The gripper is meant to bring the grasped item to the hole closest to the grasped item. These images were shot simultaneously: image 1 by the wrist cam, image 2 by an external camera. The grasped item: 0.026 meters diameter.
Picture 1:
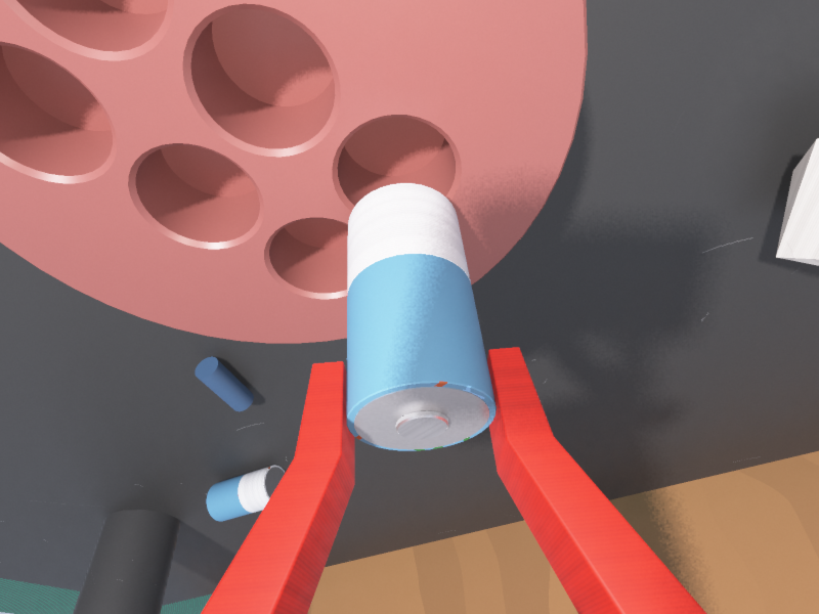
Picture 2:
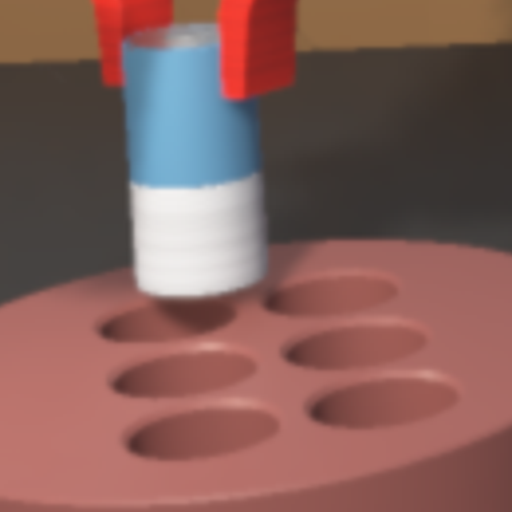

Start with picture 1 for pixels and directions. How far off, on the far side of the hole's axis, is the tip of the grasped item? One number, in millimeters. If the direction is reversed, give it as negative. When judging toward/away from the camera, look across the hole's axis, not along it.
11.2
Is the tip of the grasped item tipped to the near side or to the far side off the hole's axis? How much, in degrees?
Near side, 2.3°
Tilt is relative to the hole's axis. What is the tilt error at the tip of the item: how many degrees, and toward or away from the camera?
2.3° toward the camera
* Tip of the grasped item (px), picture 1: (403, 227)
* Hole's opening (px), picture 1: (397, 176)
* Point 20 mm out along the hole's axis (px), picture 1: (402, 233)
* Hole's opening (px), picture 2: (168, 317)
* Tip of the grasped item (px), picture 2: (203, 278)
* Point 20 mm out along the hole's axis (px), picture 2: (159, 220)
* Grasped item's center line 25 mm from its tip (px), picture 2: (195, 157)
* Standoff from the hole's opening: 4.5 mm
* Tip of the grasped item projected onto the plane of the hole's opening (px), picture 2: (205, 299)
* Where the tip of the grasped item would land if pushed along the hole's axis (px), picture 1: (402, 215)
